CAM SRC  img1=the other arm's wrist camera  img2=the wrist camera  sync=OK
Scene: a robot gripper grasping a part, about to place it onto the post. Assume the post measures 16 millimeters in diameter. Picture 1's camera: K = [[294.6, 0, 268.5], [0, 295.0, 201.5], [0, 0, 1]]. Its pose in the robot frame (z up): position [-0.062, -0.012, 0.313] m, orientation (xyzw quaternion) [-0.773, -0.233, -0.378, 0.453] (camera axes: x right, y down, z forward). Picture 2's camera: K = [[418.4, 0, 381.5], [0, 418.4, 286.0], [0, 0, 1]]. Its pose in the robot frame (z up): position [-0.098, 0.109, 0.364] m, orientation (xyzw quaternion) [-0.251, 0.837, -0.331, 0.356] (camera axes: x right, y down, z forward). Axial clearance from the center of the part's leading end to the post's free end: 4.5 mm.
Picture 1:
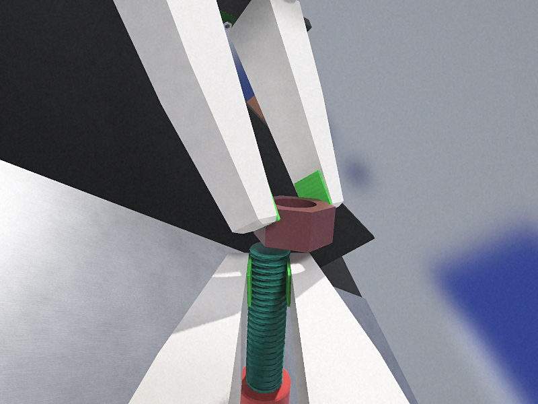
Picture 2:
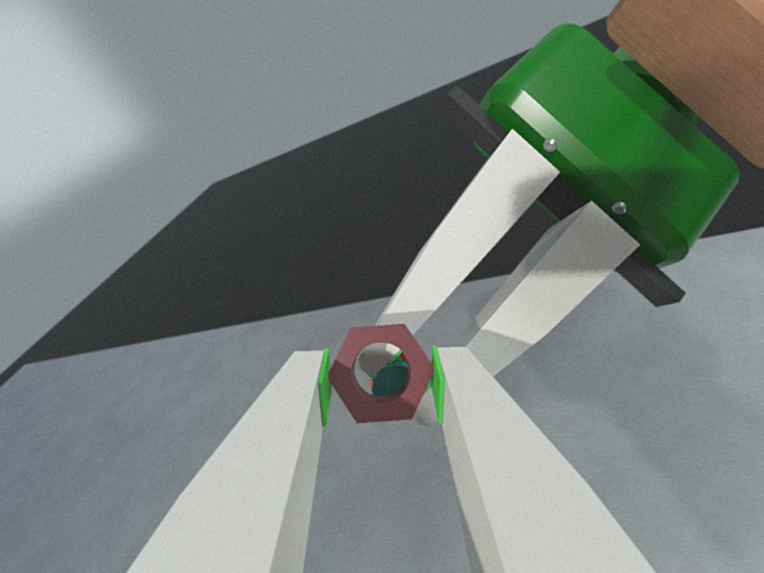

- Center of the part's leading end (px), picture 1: [292, 238]
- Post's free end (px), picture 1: [270, 247]
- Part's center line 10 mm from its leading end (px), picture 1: [293, 212]
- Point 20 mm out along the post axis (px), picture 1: [272, 196]
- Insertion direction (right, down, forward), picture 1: [-0.04, 0.98, 0.21]
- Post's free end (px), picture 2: [396, 388]
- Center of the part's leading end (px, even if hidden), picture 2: [381, 368]
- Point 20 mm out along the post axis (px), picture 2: [399, 397]
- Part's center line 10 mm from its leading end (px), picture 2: [381, 371]
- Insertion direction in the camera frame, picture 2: [0.00, 0.12, 0.99]
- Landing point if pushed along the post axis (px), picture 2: [381, 367]
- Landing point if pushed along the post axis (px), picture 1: [291, 250]
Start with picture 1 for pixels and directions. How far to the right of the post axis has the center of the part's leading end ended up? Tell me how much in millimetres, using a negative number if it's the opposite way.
+8
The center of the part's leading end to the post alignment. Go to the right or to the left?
Left
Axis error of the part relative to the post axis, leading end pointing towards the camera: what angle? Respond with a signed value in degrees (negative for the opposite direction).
0
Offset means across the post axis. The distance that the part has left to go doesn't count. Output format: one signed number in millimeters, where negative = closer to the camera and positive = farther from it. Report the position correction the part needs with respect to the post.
1
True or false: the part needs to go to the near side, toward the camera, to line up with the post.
False
